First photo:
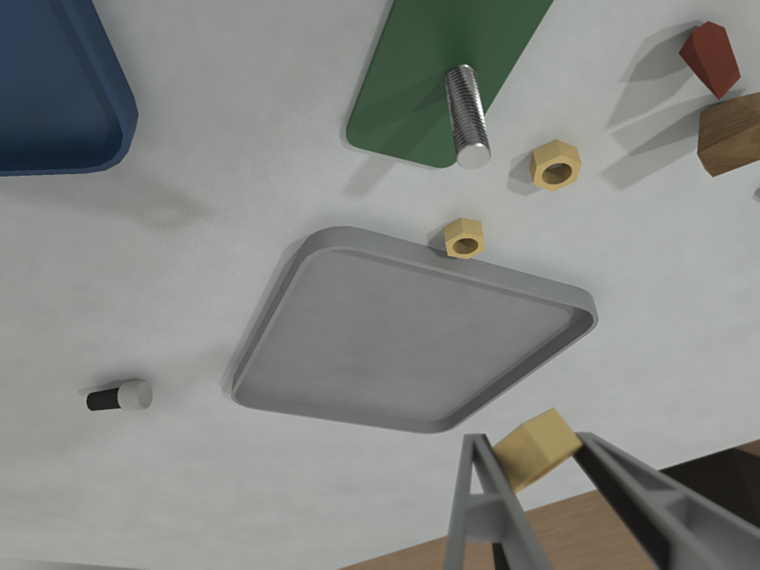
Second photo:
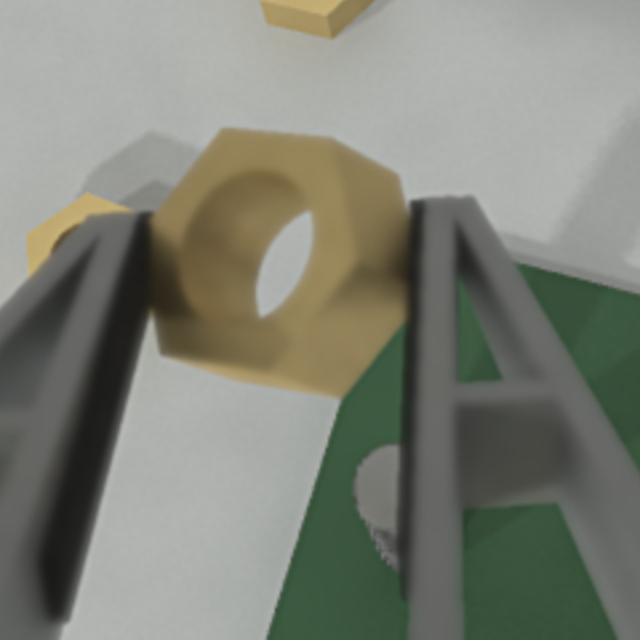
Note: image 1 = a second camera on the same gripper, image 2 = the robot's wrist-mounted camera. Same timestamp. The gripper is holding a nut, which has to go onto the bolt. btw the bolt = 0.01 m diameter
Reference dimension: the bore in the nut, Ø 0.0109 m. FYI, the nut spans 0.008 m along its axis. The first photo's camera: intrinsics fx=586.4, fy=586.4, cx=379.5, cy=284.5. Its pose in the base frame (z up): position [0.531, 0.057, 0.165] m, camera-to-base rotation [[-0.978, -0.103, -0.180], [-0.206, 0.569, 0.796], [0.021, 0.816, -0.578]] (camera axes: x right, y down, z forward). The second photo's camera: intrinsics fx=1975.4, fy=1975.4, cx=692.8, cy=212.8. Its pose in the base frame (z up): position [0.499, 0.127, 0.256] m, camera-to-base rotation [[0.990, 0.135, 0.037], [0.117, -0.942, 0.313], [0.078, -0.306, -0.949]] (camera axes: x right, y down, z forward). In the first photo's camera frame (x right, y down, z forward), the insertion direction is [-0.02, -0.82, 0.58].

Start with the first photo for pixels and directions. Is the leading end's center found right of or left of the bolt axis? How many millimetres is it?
0 mm

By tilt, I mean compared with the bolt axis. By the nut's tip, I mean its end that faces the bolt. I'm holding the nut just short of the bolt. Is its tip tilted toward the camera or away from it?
Toward the camera.

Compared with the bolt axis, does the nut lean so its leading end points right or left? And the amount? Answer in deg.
Left, 27.3 degrees

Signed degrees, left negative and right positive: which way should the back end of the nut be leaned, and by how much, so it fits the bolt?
-27.3°
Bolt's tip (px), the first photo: (473, 157)
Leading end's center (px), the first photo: (519, 434)
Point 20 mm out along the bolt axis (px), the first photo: (482, 210)
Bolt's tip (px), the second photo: (397, 485)
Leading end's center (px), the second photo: (319, 279)
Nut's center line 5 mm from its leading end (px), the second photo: (276, 260)
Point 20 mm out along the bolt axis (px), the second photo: (384, 450)
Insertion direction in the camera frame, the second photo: [-0.08, 0.31, 0.95]
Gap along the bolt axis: 81 mm
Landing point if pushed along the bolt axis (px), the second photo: (395, 483)
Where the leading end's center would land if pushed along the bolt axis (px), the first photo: (474, 158)
